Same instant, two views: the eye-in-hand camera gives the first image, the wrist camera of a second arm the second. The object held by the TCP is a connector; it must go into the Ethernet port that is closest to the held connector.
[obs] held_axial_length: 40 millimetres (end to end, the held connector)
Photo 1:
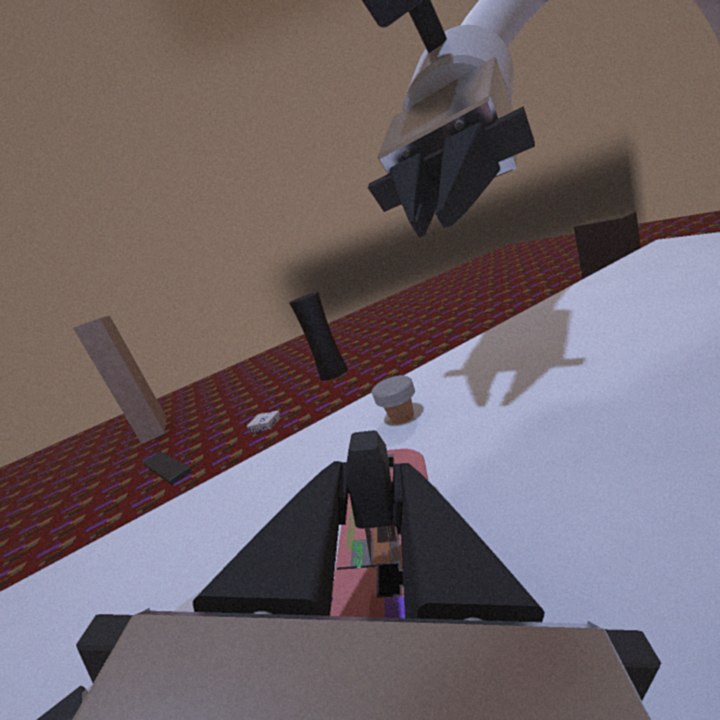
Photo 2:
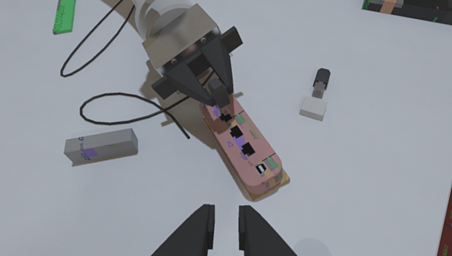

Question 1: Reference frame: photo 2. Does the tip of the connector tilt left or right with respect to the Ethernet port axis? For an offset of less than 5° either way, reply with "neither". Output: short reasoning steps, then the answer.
Tip at (225, 109)
30 mm back along its center line: (217, 90)
If it were straight, that would be at (217, 91)
The difference has a component of 0.7 px right
At about 1.16 px/mm, that's 0.7 / 1.16 = 0.6 mm
Its tail end leans asin(0.6 / 30) = 1° that way, so its tip points left
=> neither
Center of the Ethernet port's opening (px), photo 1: (388, 578)
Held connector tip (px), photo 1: (381, 548)
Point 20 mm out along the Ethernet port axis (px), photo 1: (382, 529)
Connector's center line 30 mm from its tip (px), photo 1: (368, 469)
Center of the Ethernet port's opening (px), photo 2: (225, 115)
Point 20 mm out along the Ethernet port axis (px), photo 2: (221, 104)
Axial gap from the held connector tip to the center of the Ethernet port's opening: 11.4 mm
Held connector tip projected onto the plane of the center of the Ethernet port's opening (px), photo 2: (227, 116)
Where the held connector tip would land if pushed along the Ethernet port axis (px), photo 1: (385, 575)
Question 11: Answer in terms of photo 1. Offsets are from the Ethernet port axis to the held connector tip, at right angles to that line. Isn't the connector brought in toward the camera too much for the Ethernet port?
No
